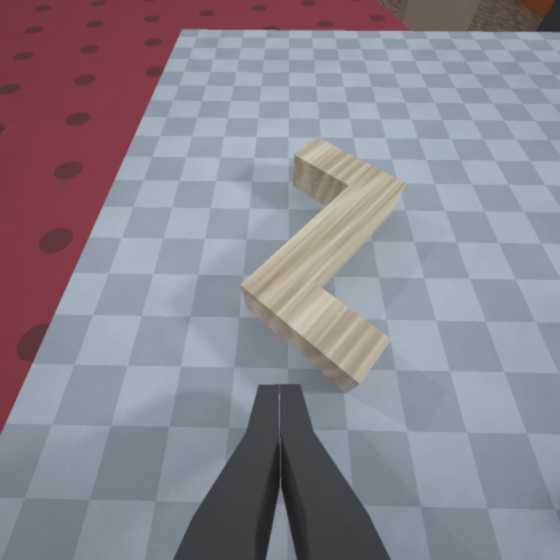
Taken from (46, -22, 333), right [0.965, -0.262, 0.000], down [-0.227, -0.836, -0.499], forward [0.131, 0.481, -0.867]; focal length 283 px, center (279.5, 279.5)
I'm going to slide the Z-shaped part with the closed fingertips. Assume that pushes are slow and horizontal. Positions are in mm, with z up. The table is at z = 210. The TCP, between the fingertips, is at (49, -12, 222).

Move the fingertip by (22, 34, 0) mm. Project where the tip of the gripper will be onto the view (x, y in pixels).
(309, 308)

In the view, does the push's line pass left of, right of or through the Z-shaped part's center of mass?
Through it

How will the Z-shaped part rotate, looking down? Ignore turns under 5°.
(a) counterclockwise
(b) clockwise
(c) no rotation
c

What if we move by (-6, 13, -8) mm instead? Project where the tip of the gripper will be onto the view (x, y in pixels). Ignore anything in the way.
(257, 379)

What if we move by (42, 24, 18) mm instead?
(374, 300)

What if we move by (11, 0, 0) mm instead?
(309, 398)

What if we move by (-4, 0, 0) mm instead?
(267, 410)

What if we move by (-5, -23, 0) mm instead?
(284, 486)
